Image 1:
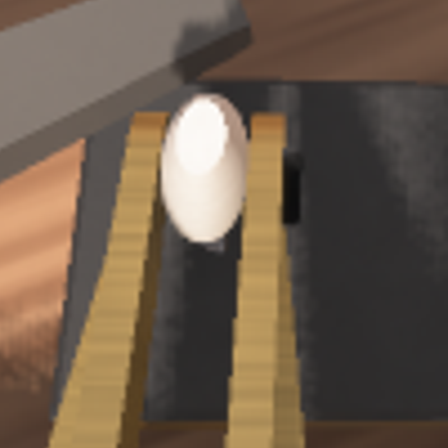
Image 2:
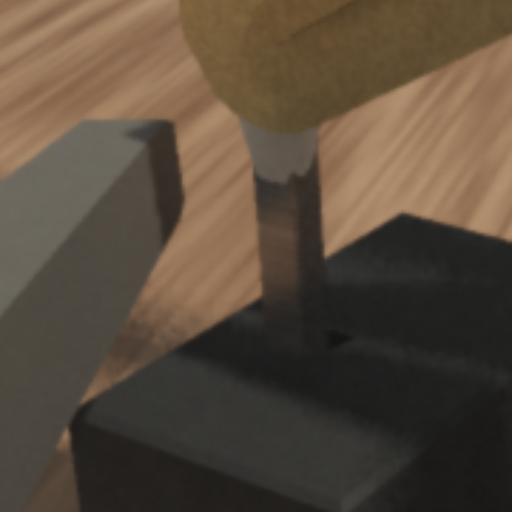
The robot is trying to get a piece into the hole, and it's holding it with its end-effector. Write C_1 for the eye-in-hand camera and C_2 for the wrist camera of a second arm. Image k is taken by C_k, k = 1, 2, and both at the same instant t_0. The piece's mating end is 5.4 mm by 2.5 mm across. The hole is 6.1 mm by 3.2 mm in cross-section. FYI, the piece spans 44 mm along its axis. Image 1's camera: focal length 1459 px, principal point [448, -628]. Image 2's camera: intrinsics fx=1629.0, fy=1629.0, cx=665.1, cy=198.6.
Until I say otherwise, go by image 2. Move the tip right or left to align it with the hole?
right
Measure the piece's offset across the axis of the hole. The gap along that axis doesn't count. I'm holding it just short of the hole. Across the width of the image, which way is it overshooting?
To the left.
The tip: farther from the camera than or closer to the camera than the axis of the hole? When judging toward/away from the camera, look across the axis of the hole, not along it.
closer
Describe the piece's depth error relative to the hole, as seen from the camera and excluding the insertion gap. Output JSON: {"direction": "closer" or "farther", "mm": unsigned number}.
{"direction": "closer", "mm": 6}
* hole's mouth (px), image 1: [283, 187]
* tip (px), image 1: [213, 219]
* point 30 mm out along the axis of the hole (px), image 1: [284, 133]
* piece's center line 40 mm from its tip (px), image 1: [202, 146]
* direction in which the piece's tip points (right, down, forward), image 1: [-0.11, 0.59, 0.80]
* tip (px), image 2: [293, 344]
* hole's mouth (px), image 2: [315, 335]
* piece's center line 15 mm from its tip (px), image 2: [282, 171]
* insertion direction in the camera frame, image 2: [-0.03, 0.91, 0.41]
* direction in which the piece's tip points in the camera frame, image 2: [-0.04, 0.92, 0.40]
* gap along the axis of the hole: 3 mm
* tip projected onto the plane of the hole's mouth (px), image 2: [296, 375]
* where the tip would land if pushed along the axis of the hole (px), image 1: [214, 222]
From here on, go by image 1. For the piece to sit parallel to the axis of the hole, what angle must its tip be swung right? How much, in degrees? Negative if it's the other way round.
1
